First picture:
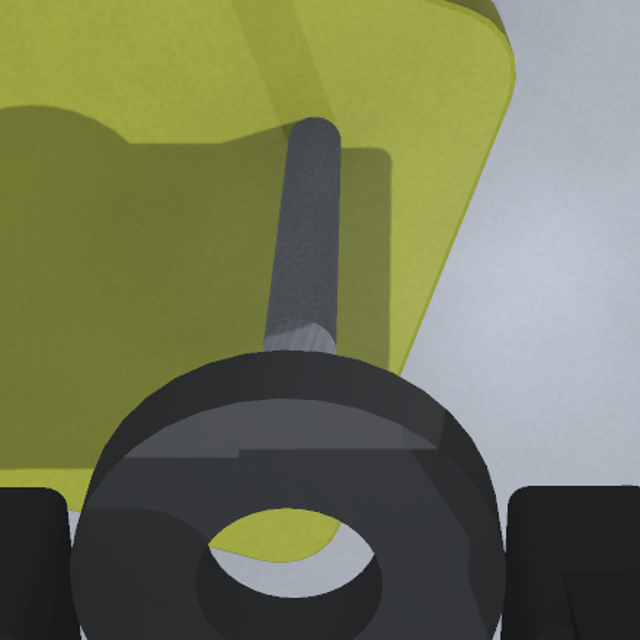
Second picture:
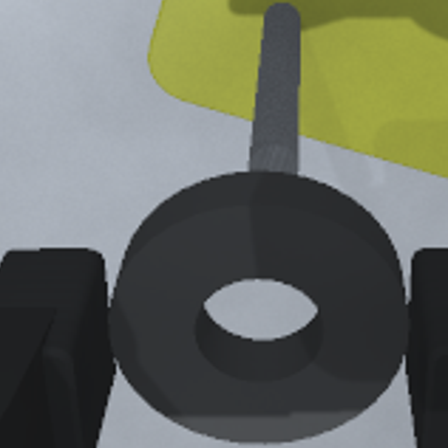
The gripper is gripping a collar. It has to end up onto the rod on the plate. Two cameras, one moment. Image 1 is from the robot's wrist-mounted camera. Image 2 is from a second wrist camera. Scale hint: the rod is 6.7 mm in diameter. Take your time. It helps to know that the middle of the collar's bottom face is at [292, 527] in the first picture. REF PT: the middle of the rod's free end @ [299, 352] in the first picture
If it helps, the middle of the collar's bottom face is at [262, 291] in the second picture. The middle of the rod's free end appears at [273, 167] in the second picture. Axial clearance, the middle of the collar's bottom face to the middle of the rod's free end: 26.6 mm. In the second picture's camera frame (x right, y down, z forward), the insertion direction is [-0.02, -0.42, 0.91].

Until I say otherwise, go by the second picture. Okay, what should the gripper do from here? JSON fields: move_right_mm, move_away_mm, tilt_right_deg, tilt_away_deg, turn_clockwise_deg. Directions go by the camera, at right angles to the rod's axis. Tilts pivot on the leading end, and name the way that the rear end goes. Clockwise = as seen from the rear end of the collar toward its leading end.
{"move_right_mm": 0.5, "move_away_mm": -0.1, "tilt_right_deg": 0, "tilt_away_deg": 0, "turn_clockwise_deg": 0}
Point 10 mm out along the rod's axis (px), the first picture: [295, 409]
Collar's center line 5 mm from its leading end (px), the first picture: [290, 569]
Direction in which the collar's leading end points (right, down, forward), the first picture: [-0.02, -0.42, 0.91]
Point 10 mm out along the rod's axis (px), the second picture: [271, 208]
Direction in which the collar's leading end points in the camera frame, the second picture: [-0.02, -0.42, 0.91]
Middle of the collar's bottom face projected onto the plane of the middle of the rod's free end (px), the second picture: [270, 167]
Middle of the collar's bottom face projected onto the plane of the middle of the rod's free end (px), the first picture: [304, 351]
